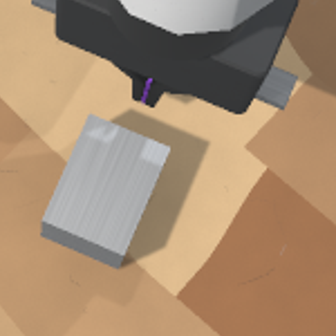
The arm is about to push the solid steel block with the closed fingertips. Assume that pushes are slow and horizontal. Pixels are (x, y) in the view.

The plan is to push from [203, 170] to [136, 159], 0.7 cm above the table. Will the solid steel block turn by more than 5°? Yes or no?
Yes
